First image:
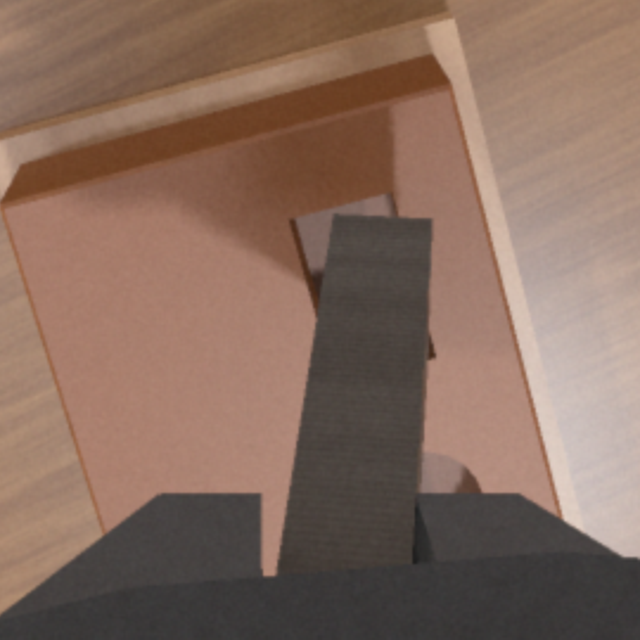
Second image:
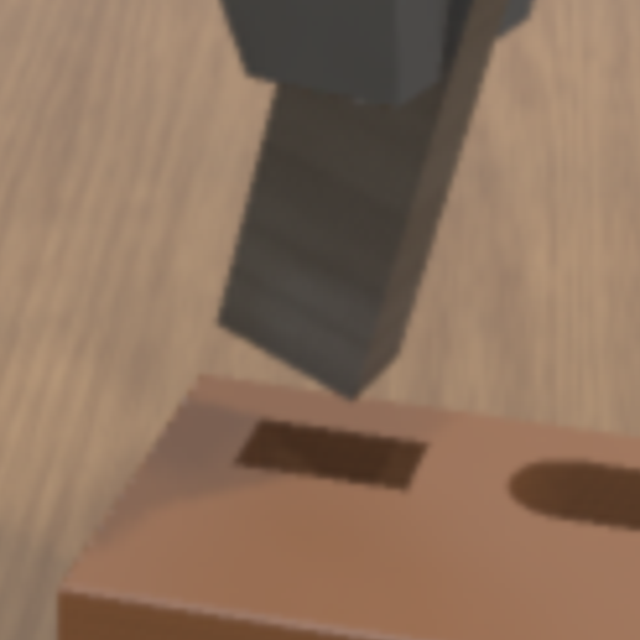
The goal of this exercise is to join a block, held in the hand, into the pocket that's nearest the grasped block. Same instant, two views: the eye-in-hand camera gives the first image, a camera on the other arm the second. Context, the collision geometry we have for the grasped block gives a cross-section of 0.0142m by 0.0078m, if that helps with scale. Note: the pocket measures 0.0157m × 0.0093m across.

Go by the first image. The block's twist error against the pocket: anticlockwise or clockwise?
The twist error is clockwise.
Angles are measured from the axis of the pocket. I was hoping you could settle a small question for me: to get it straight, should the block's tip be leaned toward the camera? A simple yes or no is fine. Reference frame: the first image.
No
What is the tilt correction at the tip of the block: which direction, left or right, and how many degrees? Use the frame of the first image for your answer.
Left, 11°
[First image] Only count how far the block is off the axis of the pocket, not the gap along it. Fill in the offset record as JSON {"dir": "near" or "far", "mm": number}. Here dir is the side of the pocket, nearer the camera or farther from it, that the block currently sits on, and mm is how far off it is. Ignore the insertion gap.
{"dir": "near", "mm": 3.1}
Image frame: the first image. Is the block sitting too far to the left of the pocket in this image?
No
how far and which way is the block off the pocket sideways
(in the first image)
1.6 mm right
